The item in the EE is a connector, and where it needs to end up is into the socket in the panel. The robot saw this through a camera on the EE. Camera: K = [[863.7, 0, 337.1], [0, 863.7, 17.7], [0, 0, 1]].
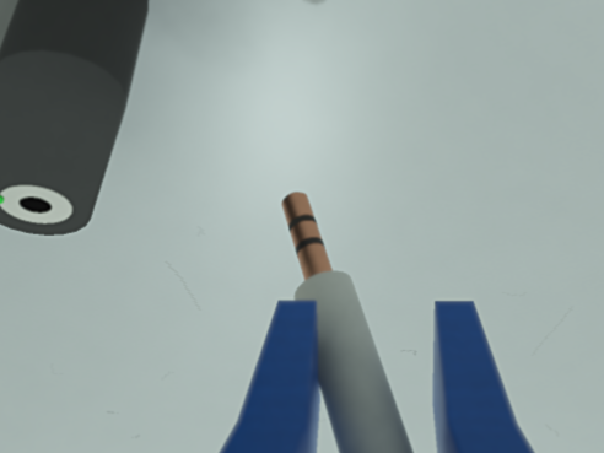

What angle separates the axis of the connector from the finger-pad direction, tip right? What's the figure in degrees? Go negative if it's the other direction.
-17.9
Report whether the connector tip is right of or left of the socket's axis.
right
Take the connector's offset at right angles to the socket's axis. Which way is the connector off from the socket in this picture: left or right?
right
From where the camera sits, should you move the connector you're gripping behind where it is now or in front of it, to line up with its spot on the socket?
Behind
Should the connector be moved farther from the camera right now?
Yes
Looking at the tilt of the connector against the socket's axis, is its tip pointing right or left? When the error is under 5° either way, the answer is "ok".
left
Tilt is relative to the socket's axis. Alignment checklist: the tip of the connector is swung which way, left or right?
left
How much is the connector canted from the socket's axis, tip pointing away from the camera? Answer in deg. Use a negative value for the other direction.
12.2
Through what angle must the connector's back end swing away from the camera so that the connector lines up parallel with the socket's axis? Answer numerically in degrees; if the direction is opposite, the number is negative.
12.2
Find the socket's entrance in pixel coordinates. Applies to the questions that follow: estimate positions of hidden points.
[35, 204]
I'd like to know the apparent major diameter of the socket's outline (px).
34
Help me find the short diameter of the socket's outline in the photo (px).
16
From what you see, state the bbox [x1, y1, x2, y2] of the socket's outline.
[18, 196, 52, 213]
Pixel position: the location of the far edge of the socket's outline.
[35, 212]
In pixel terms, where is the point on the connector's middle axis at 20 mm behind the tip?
[338, 335]
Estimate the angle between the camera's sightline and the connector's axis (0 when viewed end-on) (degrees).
51.8
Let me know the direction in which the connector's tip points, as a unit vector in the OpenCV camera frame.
[-0.28, -0.61, 0.74]
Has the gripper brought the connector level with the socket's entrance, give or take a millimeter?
yes
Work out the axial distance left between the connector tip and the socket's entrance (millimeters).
0.6
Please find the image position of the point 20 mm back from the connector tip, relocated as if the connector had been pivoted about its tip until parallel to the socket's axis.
[283, 354]
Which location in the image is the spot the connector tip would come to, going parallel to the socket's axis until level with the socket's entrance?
[293, 194]
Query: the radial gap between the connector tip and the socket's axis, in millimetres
34.5
